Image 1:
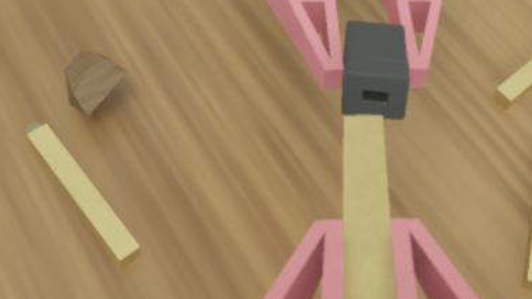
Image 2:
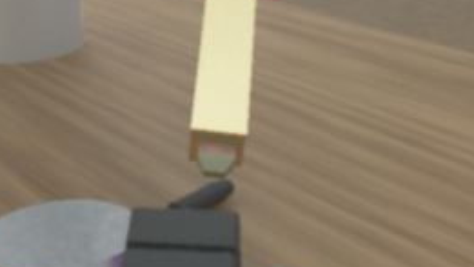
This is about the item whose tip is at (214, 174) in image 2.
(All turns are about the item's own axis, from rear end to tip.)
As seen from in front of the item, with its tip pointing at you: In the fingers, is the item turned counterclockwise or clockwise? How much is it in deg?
0.0°
